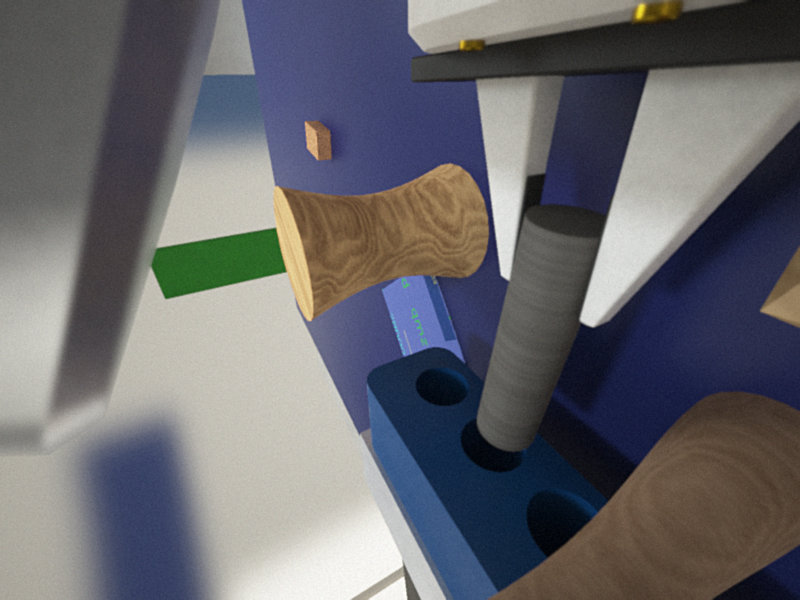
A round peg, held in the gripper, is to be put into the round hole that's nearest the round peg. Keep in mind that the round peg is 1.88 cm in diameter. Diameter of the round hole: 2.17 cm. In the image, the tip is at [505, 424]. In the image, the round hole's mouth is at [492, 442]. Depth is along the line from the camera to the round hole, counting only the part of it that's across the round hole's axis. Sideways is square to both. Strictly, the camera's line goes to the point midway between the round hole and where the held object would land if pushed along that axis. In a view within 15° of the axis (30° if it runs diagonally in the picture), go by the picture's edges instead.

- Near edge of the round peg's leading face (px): [501, 448]
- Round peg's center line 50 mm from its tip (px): [543, 303]
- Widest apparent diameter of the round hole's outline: 68 px
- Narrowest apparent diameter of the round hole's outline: 52 px
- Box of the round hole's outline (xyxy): [460, 417, 525, 472]
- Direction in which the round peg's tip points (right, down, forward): [-0.02, 0.83, 0.56]
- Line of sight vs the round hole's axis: 39°
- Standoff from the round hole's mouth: 8 mm
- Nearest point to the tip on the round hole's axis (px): [495, 427]
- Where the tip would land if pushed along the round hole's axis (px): [502, 439]
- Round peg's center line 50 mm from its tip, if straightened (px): [531, 295]

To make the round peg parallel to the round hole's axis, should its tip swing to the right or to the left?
Right

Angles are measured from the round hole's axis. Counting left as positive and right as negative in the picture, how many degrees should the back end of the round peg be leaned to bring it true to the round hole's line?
4°

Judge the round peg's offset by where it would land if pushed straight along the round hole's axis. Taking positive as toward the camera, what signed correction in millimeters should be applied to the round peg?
+2 mm

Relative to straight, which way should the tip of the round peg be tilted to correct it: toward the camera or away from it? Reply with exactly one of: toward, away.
toward

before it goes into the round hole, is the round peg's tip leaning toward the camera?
no

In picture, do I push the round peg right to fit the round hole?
No
